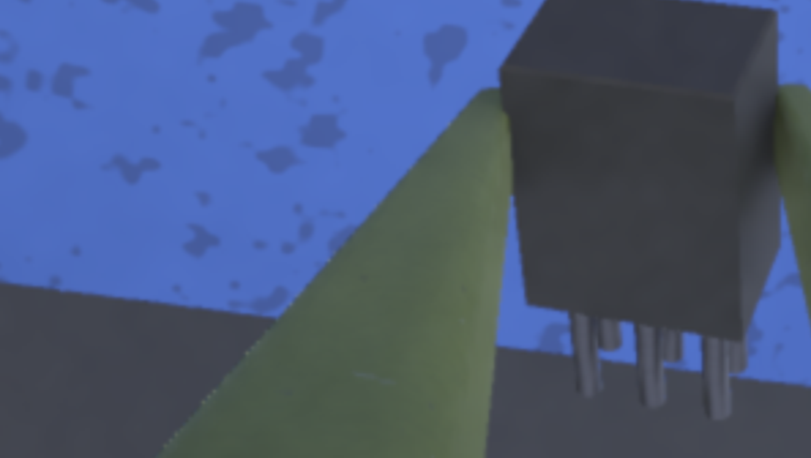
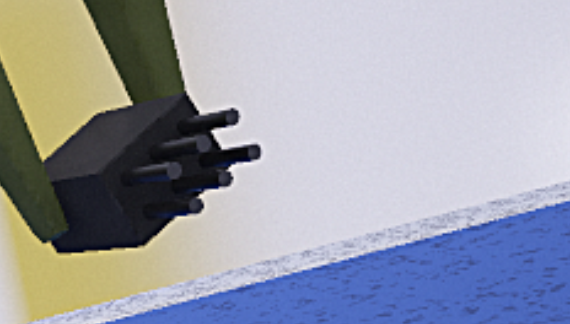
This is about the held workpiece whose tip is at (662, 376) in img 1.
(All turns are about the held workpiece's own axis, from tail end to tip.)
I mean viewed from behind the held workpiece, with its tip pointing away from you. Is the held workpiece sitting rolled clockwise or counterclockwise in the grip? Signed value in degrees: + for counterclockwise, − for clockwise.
-19
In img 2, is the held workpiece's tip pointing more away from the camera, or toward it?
Toward
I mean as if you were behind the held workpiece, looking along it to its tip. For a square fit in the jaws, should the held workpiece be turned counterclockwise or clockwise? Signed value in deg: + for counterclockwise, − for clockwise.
19
